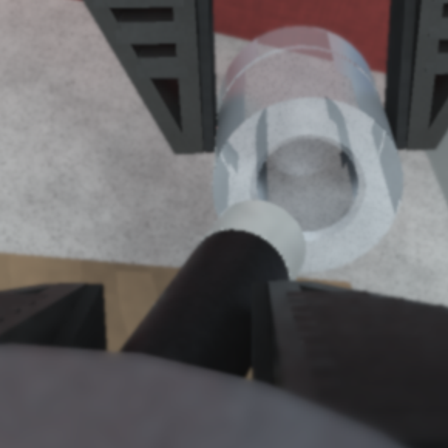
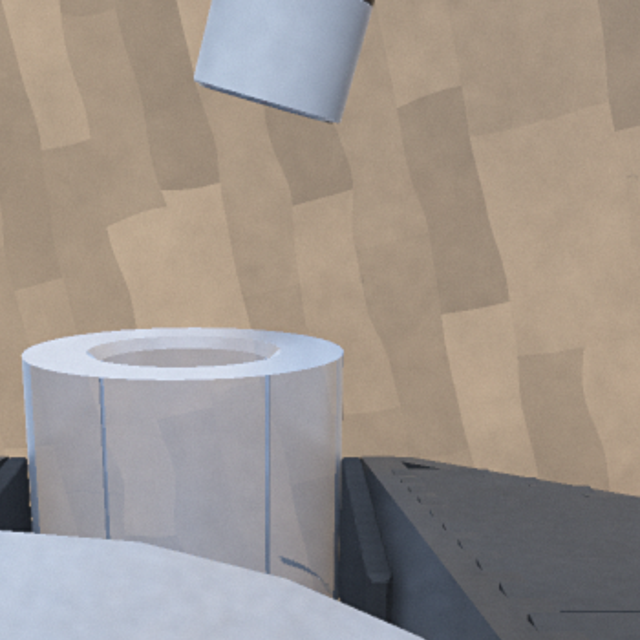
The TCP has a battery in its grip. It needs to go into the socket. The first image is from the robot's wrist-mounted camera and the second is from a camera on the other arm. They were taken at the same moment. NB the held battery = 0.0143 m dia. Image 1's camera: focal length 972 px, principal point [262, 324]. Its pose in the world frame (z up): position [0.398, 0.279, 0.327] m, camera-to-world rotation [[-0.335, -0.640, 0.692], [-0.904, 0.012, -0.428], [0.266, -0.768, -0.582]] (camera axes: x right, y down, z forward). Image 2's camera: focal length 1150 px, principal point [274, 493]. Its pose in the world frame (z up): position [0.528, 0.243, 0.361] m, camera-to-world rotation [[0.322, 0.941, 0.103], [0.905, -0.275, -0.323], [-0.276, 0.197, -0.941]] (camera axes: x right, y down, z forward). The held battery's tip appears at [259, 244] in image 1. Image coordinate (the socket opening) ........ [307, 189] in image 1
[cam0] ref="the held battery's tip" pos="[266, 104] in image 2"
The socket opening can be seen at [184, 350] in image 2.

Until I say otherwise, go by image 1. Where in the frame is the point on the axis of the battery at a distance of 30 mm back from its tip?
[195, 346]
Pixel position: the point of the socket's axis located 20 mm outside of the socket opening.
[314, 245]
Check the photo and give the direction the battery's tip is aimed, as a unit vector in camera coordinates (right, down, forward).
[0.25, -0.48, 0.84]
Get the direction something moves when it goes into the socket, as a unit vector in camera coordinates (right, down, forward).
[-0.01, -0.54, 0.84]
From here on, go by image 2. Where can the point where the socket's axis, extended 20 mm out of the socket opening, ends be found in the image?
[179, 143]
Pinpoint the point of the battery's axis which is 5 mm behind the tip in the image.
[280, 49]
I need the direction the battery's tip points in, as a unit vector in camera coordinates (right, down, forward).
[-0.27, 0.91, 0.32]
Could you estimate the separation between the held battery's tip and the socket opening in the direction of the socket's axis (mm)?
23.5 mm
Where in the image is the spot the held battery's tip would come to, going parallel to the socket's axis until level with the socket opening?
[266, 354]
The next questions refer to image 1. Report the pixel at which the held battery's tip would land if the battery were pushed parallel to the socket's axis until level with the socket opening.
[258, 177]
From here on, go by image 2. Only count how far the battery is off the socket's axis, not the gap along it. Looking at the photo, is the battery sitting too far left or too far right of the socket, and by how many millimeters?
Too far right, 8.3 mm
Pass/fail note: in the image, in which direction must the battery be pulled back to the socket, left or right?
Left
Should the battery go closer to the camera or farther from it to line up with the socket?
Farther
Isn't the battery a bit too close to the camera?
Yes
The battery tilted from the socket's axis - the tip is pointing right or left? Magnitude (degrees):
Left, 15.2 deg
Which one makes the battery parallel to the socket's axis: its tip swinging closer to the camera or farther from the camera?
Closer
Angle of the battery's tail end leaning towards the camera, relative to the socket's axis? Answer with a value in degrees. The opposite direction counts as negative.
3.7
